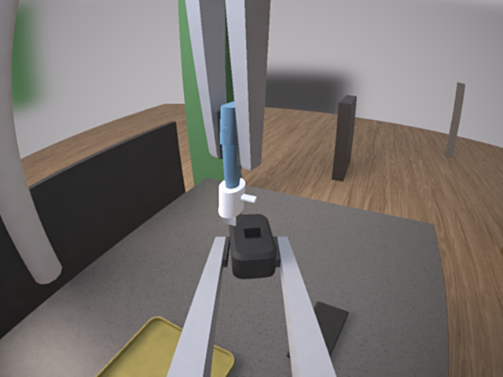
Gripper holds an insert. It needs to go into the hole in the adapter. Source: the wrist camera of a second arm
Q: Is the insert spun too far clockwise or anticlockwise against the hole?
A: clockwise
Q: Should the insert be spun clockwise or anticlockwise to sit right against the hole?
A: anticlockwise
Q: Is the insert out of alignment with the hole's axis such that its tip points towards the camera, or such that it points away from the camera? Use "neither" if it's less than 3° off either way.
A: neither
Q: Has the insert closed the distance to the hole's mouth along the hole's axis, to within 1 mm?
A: no
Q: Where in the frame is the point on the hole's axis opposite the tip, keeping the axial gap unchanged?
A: (253,218)
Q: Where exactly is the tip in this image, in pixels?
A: (231,220)
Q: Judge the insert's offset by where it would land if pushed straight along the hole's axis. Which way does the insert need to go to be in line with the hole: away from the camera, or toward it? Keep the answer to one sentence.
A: It needs to go away from the camera.
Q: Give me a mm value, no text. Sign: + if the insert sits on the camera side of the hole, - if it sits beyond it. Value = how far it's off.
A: 2
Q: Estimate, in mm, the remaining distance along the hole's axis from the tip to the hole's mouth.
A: 9 mm
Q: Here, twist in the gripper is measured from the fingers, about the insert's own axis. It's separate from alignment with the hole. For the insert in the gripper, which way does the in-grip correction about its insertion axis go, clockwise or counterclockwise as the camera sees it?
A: clockwise
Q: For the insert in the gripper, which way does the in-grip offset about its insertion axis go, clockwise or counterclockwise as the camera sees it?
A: counterclockwise
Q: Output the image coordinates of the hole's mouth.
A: (253,232)
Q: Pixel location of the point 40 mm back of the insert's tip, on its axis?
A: (233,146)
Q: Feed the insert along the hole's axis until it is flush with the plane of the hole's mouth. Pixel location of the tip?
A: (231,234)
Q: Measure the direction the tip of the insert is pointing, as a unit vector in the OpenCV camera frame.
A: [-0.07, 0.89, 0.46]
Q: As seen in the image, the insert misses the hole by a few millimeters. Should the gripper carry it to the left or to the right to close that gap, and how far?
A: To the right, 12 mm
